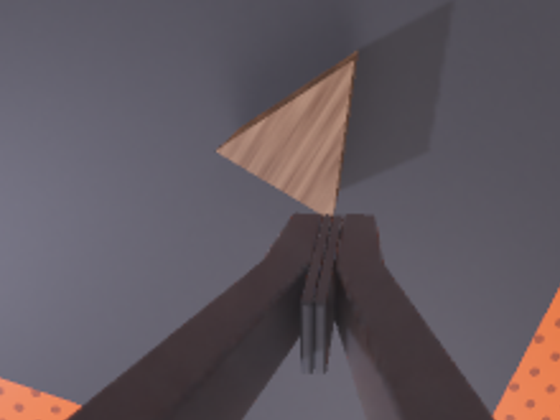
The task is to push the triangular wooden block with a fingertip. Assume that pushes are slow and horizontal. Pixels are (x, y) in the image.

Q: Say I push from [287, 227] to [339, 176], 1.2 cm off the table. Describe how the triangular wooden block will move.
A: It slides, and turns counterclockwise by about 30° (seen from above).
